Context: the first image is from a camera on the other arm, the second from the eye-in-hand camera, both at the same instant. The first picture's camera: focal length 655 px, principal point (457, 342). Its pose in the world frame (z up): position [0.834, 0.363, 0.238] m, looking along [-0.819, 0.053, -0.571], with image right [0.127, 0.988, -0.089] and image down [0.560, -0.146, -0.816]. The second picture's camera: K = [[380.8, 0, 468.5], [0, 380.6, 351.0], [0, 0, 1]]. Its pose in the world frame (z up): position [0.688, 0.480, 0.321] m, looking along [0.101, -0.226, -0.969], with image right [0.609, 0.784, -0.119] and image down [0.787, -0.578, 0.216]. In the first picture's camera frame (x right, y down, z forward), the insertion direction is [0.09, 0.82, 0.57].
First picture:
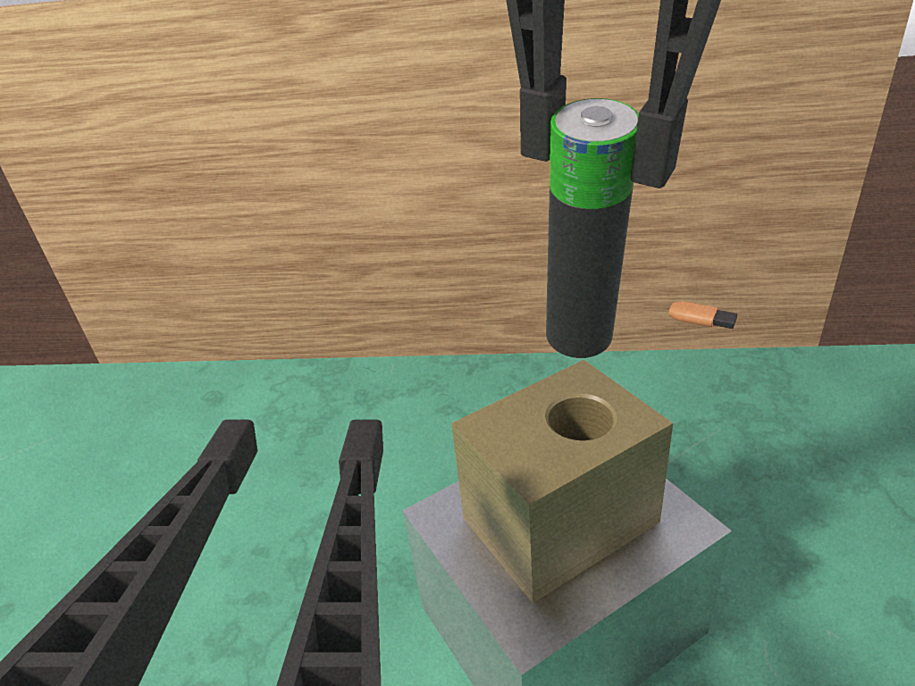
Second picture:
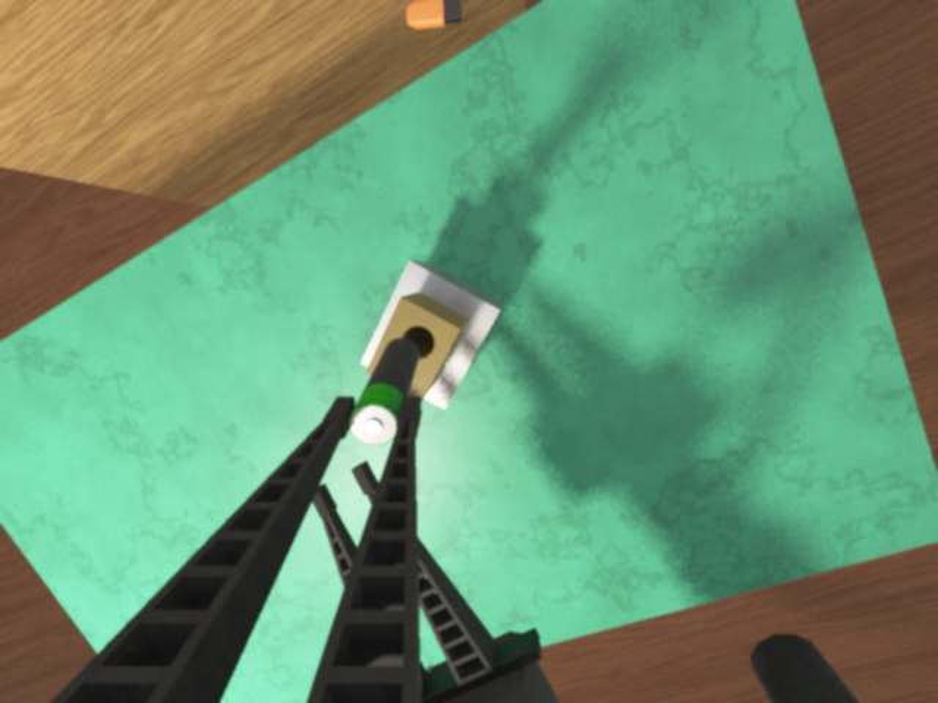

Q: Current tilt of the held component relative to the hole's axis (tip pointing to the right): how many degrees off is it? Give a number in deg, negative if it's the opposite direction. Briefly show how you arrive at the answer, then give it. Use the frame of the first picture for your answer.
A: Tip at (579, 334)
50 mm back along its center line: (591, 181)
If it were straight, that would be at (582, 158)
The difference has a component of 9.1 px to the right
At about 4.47 px/mm, that's 9.1 / 4.47 = 2.0 mm
Its back end leans asin(2.0 / 50) = 2° that way, so its tip points to the left
So: -2
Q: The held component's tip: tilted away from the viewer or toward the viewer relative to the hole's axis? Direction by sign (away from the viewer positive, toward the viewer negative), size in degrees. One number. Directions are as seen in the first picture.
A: 13
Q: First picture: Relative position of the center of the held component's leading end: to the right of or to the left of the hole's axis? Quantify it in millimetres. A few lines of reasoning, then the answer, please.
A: Tip at (579, 334), hole at (580, 416)
Gap along the axis ≈ 30.1 mm
Pushed straight in, it lands at (577, 415)
Its miss has a component of 3.3 px to the left
Scale that way ≈ 3.35 px/mm
Offset = 3.3 / 3.35 = 1.0 mm
So: 1.0 mm left
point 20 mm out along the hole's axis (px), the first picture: (581, 363)
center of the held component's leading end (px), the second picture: (402, 353)
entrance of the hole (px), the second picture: (418, 342)
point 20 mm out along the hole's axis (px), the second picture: (409, 349)
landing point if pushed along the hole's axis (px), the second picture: (416, 342)
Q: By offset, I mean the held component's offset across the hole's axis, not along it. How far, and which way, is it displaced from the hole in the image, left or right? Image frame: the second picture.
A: 1.0 mm left
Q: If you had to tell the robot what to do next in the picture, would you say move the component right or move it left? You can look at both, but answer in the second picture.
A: I'd say move it right.
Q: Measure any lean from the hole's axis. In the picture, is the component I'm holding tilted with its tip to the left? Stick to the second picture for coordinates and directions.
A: Yes
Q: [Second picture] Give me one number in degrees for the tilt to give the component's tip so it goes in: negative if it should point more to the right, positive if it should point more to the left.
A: -7°
